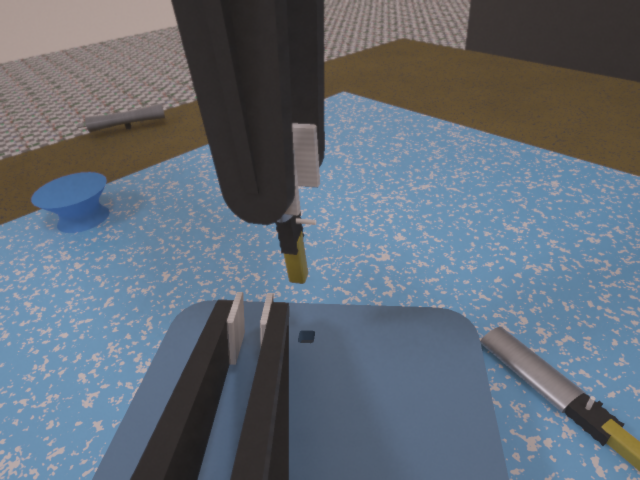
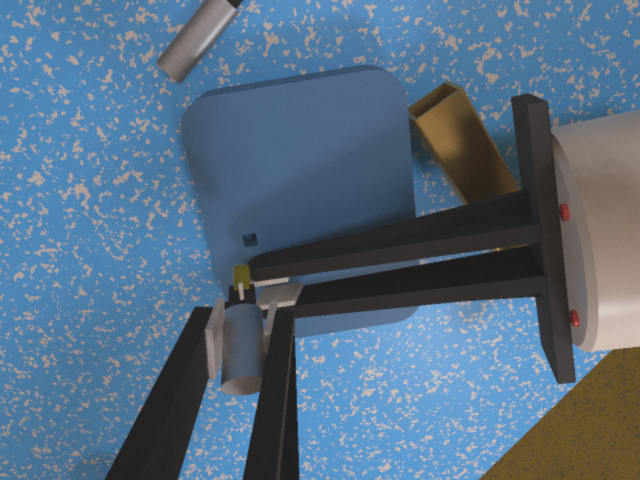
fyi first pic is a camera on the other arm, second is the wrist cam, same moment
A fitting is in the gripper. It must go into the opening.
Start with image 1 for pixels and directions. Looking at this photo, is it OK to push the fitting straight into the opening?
Not yet. Swing the fitting's rear end 5° away from the camera, pivoting on its tip. Twist it 7° counterclockwise, as seen from its rear end. Move the fitting 1.2 mm towards the camera. Then guide it straight in.

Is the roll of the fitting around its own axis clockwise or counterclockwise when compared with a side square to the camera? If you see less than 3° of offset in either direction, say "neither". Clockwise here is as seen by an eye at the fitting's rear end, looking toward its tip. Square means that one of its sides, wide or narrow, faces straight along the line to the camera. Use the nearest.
clockwise
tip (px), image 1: (298, 277)
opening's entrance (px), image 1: (306, 336)
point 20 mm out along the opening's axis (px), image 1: (300, 292)
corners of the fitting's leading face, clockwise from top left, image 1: (293, 270), (309, 272), (304, 284), (288, 282)
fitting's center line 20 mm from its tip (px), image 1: (289, 226)
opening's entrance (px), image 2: (250, 240)
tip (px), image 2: (241, 271)
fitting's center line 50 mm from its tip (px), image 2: (244, 362)
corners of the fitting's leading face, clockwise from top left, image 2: (233, 265), (248, 264), (249, 277), (234, 278)
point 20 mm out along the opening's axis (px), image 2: (246, 263)
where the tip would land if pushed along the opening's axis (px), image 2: (247, 240)
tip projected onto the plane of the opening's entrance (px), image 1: (306, 333)

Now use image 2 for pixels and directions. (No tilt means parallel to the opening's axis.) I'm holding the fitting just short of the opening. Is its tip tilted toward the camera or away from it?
Away from the camera.

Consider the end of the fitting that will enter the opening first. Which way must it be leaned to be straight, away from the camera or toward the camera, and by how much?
Toward the camera, 2°
